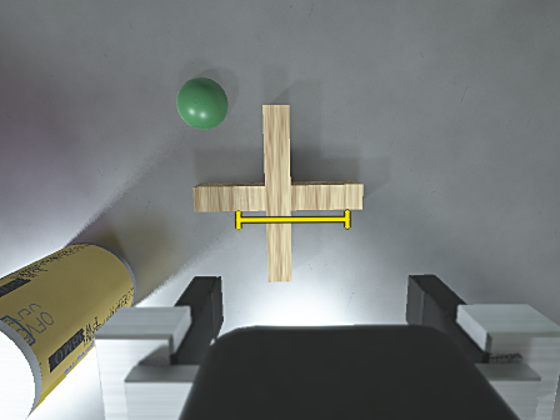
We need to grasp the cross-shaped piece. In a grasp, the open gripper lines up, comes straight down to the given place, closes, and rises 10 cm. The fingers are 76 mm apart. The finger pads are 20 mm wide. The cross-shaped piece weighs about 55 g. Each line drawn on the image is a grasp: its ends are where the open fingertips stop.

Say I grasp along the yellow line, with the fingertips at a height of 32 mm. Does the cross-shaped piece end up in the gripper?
No
